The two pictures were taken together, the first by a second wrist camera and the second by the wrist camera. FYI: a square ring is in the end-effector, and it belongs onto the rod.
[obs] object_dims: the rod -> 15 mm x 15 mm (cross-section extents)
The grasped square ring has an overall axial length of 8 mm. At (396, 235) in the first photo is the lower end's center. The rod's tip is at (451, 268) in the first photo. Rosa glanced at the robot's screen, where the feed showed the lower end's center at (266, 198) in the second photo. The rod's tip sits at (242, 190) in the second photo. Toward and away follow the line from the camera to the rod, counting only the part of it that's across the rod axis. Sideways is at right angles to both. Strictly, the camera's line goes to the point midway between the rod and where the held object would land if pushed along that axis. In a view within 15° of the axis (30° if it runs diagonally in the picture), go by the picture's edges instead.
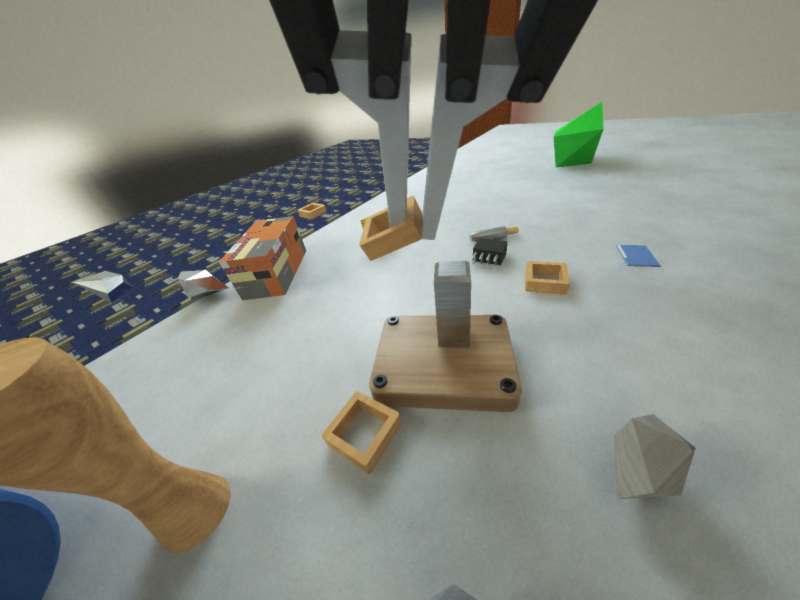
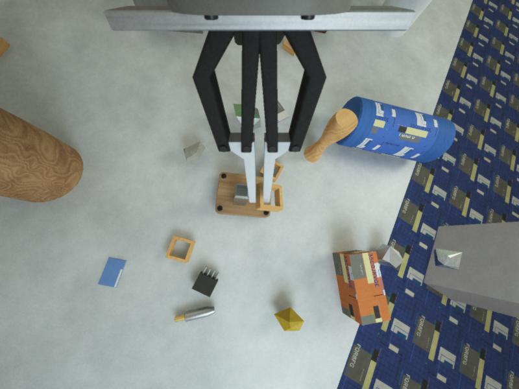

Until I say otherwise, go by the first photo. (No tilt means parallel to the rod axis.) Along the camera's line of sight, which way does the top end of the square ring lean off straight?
Toward the camera

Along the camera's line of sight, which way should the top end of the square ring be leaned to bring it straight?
Away from the camera

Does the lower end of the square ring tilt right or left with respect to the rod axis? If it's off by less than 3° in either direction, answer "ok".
right

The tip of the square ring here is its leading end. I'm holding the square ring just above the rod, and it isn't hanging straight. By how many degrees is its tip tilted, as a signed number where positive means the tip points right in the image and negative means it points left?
19.8°

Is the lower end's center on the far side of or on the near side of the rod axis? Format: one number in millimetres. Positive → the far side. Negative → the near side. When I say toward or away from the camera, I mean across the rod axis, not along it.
10.8

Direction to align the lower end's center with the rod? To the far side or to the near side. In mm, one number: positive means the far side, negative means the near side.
-10.8
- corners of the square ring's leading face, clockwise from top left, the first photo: (375, 232), (422, 211), (423, 239), (369, 262)
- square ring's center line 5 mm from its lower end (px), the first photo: (391, 226)
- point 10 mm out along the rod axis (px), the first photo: (451, 246)
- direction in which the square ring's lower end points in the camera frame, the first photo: [0.46, 0.66, 0.59]
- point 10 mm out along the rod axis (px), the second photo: (243, 188)
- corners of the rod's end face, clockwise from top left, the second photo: (237, 184), (248, 186), (247, 196), (236, 195)
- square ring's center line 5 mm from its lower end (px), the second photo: (269, 197)
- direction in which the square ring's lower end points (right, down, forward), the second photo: [-0.48, 0.27, 0.83]
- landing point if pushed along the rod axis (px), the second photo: (264, 201)
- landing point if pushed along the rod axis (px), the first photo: (400, 260)

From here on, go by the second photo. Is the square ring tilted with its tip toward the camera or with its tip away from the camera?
It's tilted 13.4° with its tip toward the camera.

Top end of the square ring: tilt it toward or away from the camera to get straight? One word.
toward
